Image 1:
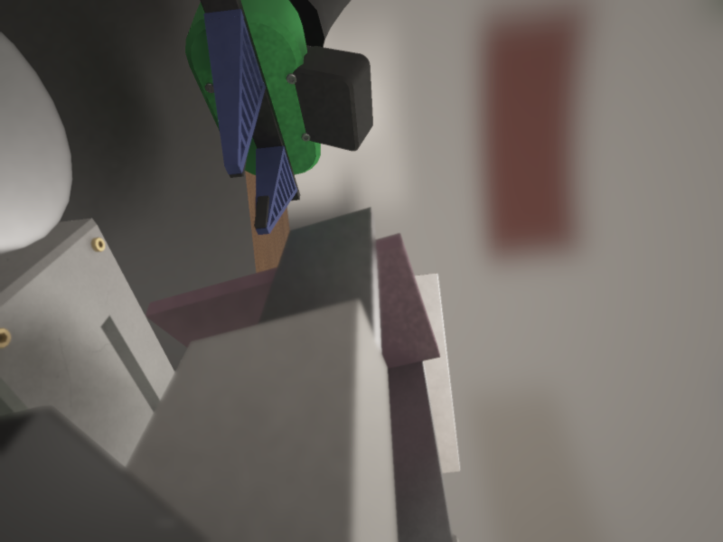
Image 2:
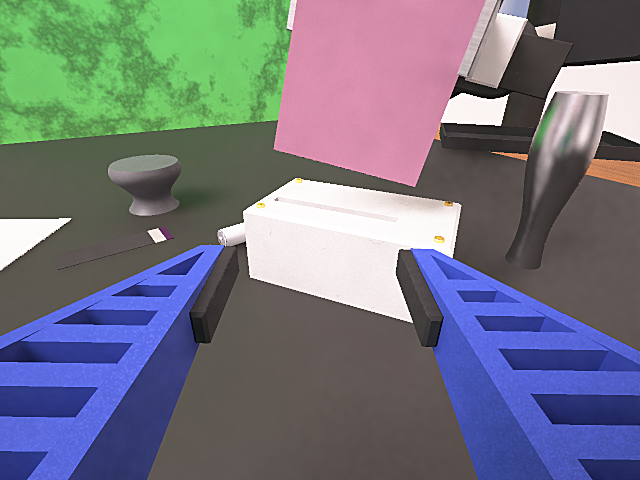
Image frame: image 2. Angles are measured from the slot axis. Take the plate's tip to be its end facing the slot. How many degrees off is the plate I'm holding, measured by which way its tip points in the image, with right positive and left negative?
-12°

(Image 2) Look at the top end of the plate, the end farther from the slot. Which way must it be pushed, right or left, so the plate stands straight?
Left

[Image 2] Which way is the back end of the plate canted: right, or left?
It's canted right.

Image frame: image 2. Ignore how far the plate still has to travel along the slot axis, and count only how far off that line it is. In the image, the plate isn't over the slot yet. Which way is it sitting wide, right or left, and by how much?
Right, 4.3 mm

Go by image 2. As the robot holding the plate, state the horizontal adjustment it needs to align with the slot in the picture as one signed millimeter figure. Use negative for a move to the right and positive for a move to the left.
+4.3 mm

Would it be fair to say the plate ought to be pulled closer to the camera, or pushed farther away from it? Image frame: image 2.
pushed

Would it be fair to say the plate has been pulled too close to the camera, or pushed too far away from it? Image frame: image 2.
pulled
